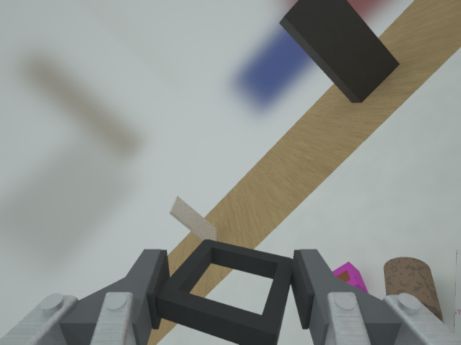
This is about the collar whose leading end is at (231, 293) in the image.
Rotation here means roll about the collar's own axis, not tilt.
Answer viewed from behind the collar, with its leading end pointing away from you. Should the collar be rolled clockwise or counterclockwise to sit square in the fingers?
Counterclockwise
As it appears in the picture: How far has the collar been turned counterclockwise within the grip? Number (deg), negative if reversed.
-19
